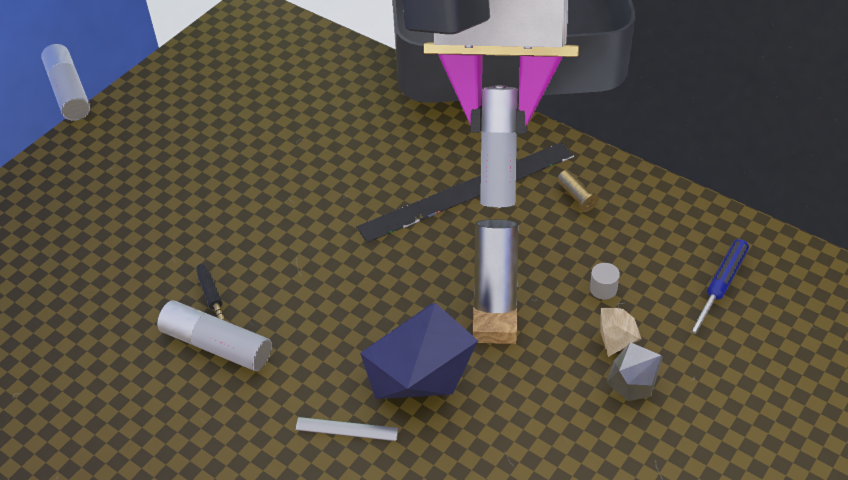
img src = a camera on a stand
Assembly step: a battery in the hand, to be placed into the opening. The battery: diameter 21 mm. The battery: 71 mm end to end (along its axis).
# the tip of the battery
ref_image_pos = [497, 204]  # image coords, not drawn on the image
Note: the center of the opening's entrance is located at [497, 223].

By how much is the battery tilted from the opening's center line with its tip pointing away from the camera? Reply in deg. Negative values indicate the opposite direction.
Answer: 0
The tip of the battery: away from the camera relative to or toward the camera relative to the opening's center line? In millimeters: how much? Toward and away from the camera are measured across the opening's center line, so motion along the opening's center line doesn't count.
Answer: Can't tell exactly from this view: probably between 5 mm toward and 7 mm away. A closer look or another angle would help.
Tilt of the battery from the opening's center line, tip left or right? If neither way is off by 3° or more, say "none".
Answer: none
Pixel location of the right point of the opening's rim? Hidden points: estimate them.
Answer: [516, 224]
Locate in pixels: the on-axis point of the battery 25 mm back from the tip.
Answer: [498, 163]
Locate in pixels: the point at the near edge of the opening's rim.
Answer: [497, 227]
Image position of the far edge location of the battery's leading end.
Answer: [497, 200]
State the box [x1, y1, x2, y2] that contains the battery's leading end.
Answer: [480, 200, 515, 207]
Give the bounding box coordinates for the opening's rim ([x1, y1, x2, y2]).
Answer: [477, 219, 516, 227]
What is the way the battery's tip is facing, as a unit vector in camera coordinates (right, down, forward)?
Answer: [0.00, 0.97, 0.22]
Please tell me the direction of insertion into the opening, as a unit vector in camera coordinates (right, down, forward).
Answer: [-0.01, 0.97, 0.23]
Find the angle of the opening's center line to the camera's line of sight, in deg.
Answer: 78
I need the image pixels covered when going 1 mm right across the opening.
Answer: 1.7
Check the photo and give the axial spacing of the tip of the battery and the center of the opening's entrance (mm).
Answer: 12
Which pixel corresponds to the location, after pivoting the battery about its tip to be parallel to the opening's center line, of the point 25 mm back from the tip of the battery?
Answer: [498, 163]
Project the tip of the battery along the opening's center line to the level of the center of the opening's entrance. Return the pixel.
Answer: [497, 223]
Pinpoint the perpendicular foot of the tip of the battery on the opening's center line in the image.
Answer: [497, 204]
